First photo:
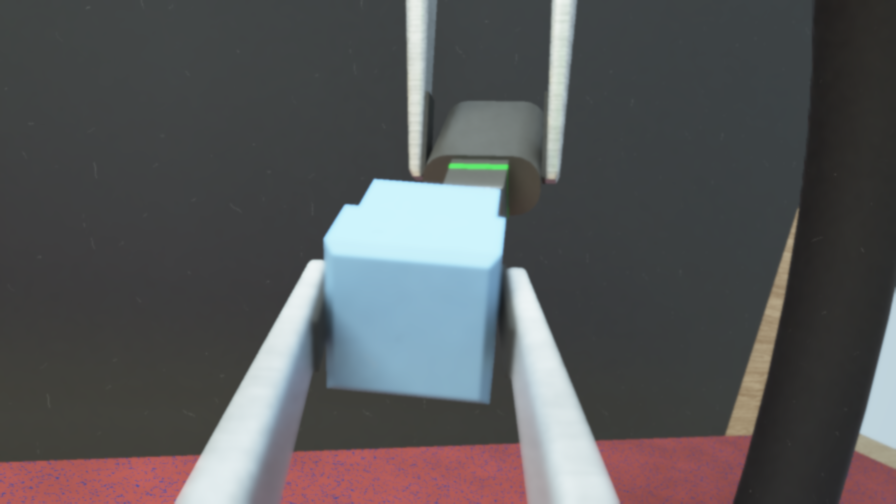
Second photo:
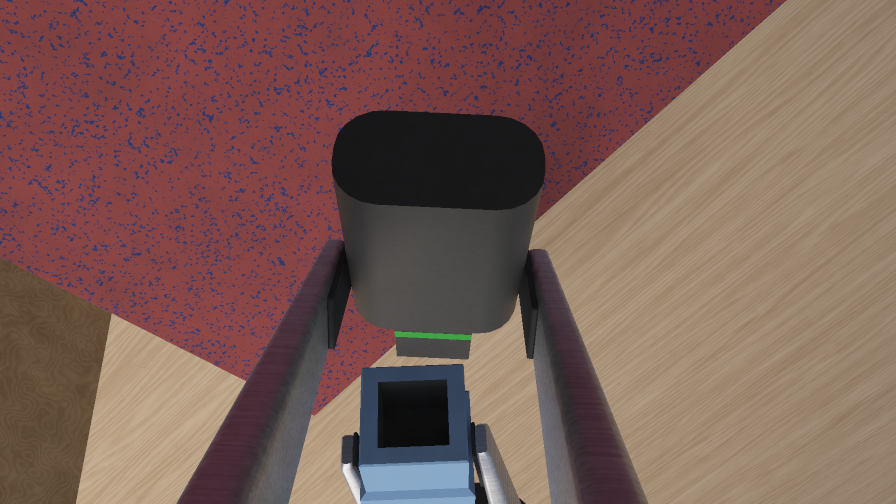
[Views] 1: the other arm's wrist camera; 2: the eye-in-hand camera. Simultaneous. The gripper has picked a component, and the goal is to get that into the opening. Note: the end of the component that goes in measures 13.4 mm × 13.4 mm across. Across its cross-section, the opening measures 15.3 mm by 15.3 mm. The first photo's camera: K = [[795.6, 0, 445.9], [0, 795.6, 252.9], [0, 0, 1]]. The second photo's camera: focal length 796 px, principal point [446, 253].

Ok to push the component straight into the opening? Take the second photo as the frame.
No. Swing the component's tail end 6 deg away from the camera, pivoting on its leading end. Roll it 4 deg counterclockwise, as seen from its tail end. Move the component 5.8 mm left and 4.7 mm towards the camera. Then slide it straight in.
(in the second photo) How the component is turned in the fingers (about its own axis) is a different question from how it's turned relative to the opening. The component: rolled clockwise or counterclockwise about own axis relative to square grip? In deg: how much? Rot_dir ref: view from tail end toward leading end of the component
0 deg
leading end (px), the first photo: [473, 214]
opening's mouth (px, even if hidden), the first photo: [434, 241]
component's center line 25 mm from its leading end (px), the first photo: [485, 169]
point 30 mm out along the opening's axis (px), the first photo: [450, 187]
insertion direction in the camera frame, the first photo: [-0.11, 0.41, -0.91]
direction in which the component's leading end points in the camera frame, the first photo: [-0.15, 0.49, -0.86]
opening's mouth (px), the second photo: [413, 412]
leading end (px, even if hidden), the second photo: [434, 326]
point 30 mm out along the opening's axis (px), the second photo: [405, 346]
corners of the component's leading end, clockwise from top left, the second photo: [403, 295], [468, 298], [466, 359], [398, 356]
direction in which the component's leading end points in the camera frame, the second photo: [-0.02, 0.49, 0.87]
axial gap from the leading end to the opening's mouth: 28.3 mm
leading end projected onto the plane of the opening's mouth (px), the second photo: [437, 390]
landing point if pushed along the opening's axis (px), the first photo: [462, 268]
